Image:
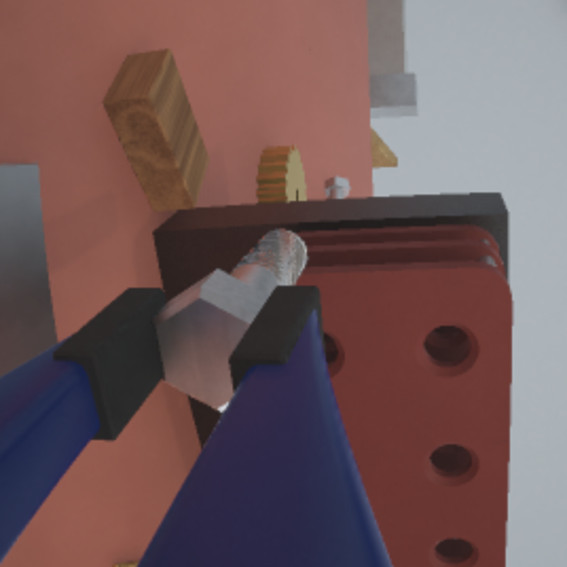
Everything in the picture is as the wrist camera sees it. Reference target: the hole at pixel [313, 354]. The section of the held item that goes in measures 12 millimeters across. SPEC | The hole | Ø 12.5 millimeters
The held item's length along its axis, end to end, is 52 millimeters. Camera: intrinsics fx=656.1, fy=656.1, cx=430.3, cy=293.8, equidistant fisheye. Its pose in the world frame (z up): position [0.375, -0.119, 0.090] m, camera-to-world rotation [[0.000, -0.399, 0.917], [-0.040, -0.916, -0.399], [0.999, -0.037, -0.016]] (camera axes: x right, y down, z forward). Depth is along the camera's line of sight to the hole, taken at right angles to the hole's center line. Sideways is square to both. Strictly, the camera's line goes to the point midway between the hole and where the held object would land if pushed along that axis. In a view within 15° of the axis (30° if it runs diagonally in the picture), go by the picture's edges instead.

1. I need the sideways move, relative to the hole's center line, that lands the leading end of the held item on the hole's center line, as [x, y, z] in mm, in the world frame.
[0.0, -32.9, 1.3]
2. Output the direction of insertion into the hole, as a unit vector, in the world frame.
[1.00, 0.00, 0.00]
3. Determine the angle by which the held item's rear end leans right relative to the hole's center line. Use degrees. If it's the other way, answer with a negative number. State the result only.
-1.8
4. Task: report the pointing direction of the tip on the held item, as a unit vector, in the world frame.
[1.00, -0.05, 0.01]
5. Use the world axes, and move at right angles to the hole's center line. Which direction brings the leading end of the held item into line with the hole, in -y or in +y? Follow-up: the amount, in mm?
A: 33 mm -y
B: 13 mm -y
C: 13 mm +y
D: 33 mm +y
A
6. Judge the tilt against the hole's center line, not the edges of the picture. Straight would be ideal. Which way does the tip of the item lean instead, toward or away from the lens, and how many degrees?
Away from the lens, 2.3°
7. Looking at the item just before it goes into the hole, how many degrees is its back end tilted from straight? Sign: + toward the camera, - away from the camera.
+2.3°
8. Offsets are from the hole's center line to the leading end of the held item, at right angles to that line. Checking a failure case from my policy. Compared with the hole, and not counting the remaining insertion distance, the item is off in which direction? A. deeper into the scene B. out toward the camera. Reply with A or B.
B
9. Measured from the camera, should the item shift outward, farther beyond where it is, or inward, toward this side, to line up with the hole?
Outward
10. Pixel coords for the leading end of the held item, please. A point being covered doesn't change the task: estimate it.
(282, 253)
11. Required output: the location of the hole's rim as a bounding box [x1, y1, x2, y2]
[290, 333, 337, 374]
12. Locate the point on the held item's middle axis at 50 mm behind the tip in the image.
(213, 348)
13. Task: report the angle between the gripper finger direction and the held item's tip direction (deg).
0.0 degrees
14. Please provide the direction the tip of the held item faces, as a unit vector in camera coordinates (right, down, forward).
[0.01, -0.35, 0.94]
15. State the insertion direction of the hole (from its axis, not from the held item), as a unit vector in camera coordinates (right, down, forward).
[0.00, -0.40, 0.92]
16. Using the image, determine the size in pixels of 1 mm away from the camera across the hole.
3.3
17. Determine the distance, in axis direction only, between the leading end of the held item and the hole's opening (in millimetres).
13 mm
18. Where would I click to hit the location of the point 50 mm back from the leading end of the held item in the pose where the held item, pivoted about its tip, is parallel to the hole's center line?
(218, 363)
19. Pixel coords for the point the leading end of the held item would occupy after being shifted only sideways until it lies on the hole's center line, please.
(305, 380)
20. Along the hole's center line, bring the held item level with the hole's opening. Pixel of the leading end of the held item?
(293, 235)
